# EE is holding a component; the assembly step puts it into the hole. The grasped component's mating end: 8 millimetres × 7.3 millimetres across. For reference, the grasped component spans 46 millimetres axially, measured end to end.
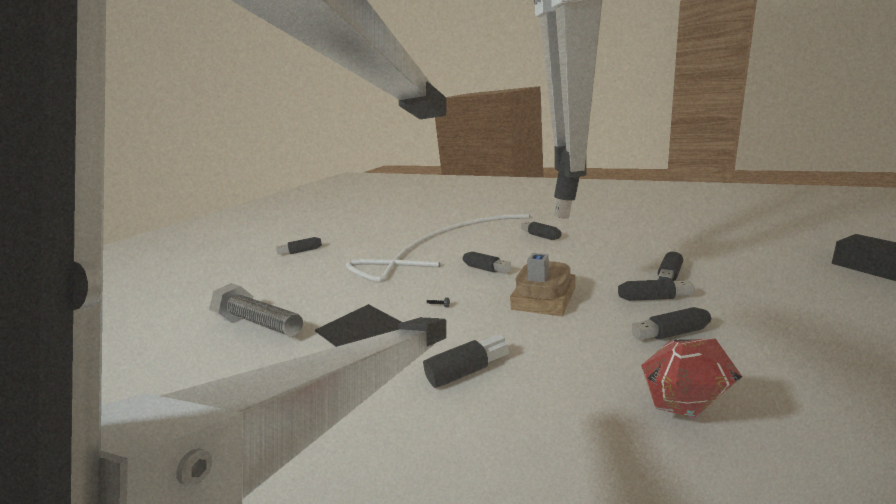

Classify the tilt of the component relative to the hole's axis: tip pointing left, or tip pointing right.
Left
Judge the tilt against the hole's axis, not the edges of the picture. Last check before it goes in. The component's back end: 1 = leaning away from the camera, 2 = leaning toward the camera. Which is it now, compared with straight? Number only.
1
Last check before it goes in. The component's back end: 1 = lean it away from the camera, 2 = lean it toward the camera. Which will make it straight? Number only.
2
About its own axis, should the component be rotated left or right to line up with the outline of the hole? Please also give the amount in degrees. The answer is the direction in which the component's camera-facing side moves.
Unclear from this view: somewhere between 47.0 degrees left and 10.0 degrees left. I'd look again from closer, or from another side.
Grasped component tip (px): (560, 217)
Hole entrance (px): (537, 256)
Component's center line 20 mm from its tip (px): (566, 186)
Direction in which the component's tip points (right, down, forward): [-0.11, 0.95, 0.28]
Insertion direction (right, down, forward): [0.11, 0.93, 0.36]
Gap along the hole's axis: 27.4 mm
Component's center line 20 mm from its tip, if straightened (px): (560, 186)
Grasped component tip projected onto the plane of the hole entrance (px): (561, 256)
